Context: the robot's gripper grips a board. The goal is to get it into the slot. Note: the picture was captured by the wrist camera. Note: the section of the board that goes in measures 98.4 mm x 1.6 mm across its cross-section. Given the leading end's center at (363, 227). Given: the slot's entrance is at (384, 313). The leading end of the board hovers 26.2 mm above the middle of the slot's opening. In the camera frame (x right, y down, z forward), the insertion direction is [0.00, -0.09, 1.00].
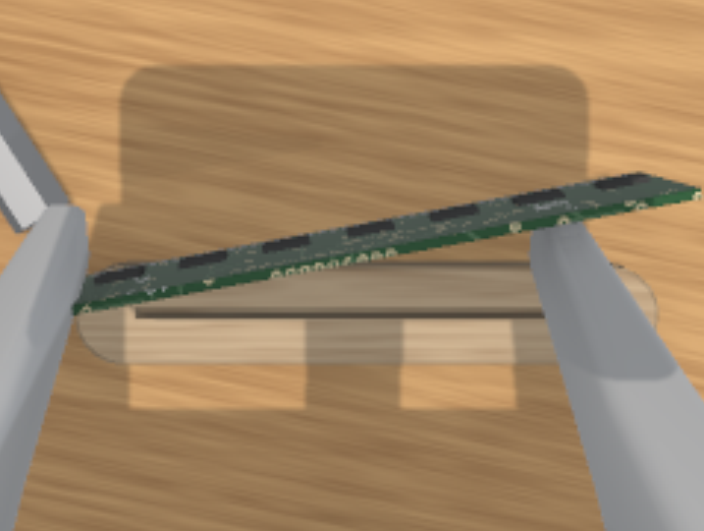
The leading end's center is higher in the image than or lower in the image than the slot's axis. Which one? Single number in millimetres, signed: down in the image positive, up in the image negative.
-20.3
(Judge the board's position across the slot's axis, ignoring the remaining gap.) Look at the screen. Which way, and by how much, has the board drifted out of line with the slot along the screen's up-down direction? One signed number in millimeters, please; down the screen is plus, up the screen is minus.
-20.3 mm
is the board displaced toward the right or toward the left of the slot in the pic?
toward the left
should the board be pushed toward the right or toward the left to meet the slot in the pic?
toward the right
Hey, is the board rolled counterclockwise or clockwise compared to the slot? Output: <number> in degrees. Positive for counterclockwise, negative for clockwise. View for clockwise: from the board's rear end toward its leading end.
11
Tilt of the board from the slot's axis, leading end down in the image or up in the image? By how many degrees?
0 deg
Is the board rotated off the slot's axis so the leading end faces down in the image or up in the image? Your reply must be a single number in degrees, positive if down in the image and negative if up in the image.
0
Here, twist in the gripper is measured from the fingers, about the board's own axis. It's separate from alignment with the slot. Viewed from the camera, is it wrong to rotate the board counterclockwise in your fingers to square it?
Yes
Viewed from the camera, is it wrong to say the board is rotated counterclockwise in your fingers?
No
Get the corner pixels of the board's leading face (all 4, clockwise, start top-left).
(102, 271), (624, 174), (625, 183), (103, 280)
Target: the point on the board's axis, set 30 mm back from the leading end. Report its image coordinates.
(371, 251)
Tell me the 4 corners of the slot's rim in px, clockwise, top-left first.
(145, 308), (622, 308), (622, 318), (145, 318)
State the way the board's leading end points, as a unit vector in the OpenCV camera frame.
[0.00, -0.09, 1.00]
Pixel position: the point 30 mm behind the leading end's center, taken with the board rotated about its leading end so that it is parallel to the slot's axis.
(371, 251)
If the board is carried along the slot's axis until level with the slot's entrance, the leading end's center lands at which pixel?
(357, 211)
